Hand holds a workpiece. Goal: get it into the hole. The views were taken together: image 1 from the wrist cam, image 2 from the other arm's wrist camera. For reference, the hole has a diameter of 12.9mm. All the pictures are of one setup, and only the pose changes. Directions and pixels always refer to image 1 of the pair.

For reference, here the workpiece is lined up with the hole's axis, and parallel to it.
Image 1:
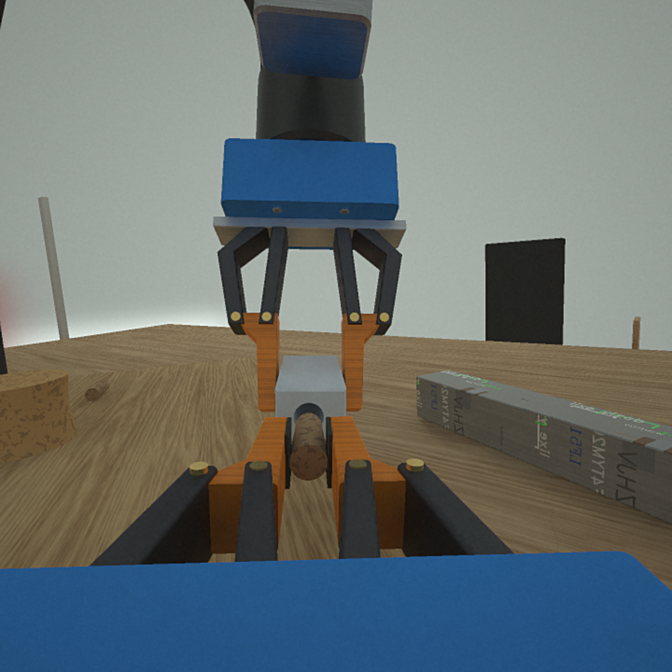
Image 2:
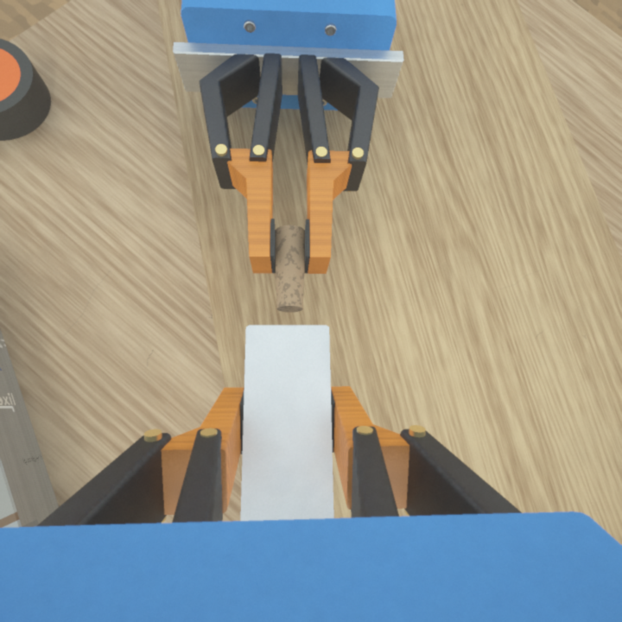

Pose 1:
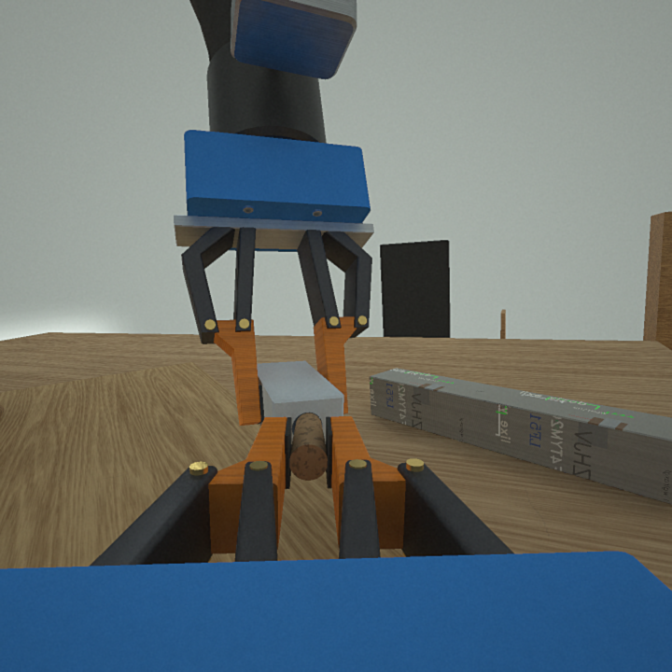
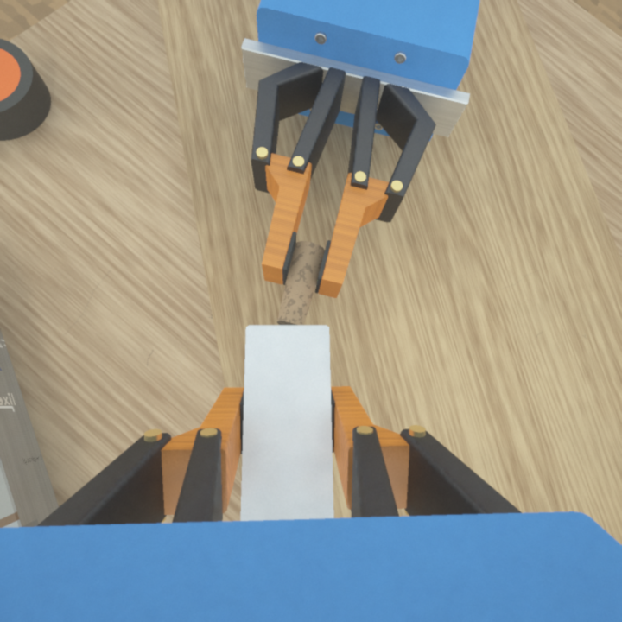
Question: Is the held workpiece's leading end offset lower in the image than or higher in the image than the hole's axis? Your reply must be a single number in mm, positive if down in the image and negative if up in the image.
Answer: -2

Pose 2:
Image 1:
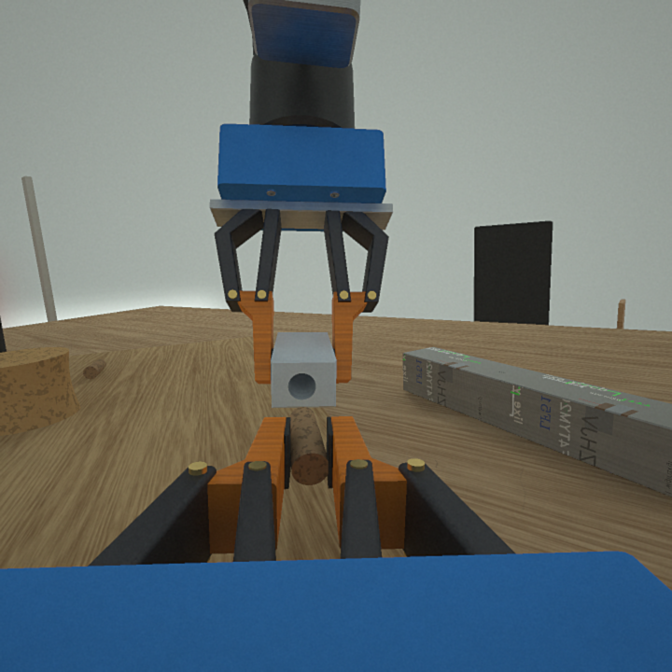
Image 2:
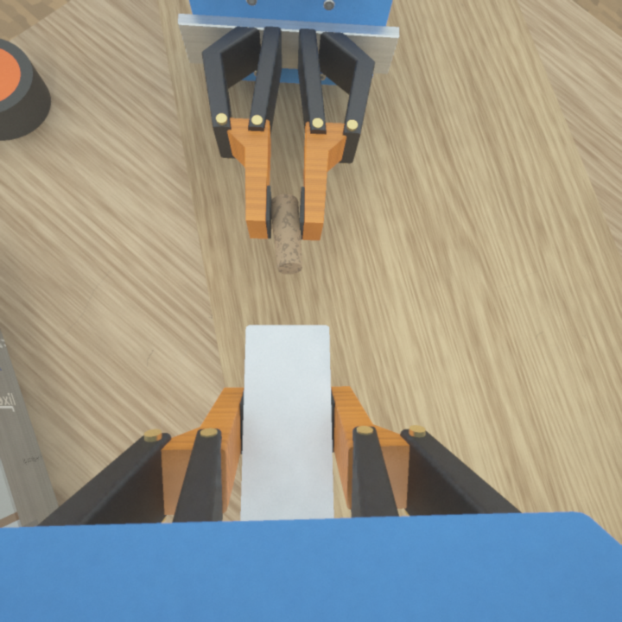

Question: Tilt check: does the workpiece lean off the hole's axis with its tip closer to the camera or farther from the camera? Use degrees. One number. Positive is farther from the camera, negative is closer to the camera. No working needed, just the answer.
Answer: -8

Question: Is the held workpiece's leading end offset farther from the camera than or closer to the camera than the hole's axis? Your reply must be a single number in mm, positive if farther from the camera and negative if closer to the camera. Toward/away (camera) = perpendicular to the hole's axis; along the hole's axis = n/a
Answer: 4
